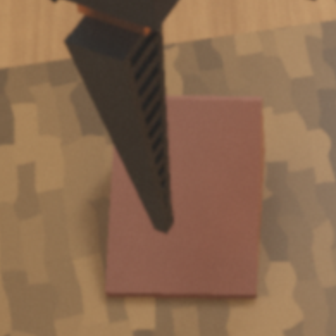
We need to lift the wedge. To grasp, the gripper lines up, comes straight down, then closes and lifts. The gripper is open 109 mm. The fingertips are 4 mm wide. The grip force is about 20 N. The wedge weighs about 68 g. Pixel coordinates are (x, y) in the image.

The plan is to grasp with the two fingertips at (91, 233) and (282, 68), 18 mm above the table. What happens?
It slips out of the fingers as they lift.
